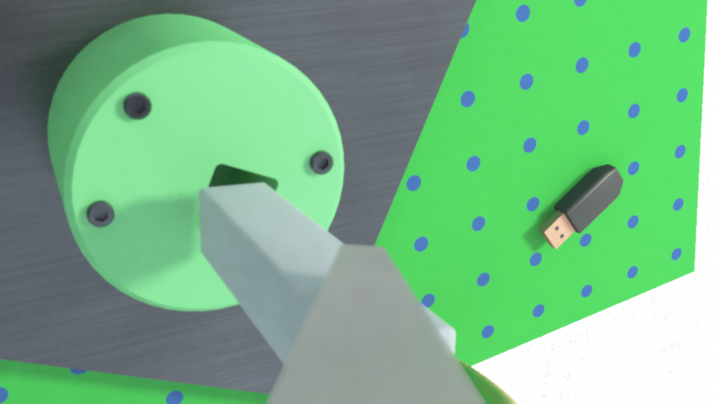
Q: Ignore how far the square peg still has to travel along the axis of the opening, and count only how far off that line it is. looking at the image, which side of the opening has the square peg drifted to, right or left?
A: left
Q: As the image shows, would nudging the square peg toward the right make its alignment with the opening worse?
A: No
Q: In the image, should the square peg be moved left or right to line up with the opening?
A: Right
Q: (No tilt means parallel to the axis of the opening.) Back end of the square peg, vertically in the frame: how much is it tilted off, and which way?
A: 5°, up
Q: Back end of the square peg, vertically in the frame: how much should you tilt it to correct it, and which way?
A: 5°, down
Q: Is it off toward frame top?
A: Yes
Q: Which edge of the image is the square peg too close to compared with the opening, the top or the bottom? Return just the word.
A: top
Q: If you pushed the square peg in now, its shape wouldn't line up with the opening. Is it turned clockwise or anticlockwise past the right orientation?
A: It's turned anticlockwise past it.
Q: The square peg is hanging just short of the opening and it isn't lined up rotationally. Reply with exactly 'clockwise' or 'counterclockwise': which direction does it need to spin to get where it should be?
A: clockwise
